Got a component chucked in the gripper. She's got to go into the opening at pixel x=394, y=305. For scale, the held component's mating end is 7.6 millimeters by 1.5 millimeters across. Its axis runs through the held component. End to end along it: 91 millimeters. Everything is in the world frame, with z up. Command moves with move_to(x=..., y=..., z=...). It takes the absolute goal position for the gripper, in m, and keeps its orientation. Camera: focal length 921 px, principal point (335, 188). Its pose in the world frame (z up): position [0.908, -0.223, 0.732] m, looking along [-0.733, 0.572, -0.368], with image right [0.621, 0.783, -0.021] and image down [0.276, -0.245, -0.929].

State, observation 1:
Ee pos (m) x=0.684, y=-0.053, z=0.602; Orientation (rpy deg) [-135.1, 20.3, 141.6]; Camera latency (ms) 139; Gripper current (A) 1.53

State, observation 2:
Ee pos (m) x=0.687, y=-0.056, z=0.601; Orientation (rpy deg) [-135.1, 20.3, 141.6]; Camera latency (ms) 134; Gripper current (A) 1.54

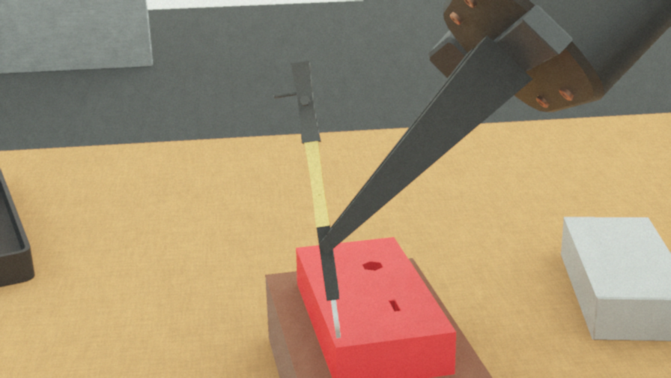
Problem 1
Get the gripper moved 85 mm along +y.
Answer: move_to(x=0.687, y=0.029, z=0.601)
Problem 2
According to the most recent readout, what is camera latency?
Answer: 134 ms
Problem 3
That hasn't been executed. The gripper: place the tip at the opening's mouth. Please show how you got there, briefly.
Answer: Now at x=0.687, y=-0.056, z=0.601
Move by x=-0.009, y=0.033, z=-0.004
x: 0.687 - 0.009 = 0.678
y: -0.056 + 0.033 = -0.023
z: 0.601 - 0.004 = 0.597
Answer: move_to(x=0.678, y=-0.023, z=0.597)
